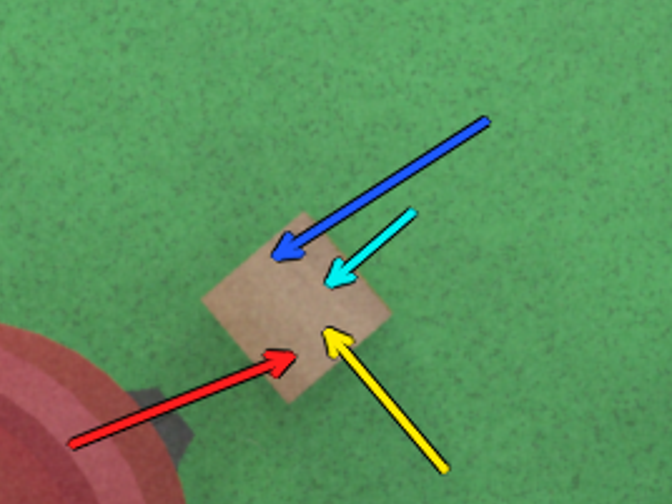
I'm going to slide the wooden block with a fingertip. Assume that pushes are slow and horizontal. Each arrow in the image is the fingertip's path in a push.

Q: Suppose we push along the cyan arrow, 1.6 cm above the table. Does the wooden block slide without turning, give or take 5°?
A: Yes.
